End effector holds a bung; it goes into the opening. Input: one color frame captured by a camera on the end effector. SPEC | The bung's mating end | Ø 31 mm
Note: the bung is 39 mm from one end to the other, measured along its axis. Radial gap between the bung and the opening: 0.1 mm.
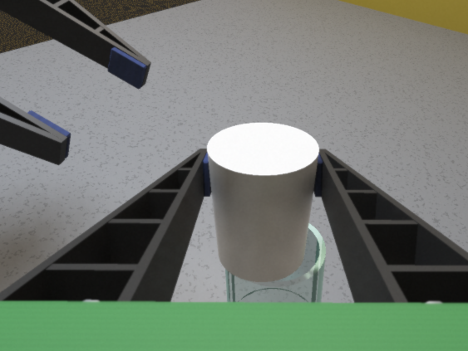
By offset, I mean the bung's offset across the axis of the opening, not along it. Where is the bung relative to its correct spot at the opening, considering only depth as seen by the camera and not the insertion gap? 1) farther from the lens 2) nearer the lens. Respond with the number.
2
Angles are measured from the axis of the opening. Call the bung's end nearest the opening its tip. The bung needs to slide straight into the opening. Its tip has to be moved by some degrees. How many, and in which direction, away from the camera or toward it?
4 degrees, away from the camera.
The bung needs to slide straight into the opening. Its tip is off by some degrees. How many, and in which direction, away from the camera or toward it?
4 degrees, toward the camera.
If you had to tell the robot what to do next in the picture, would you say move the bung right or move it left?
I'd say move it right.
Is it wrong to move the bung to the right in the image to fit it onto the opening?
No
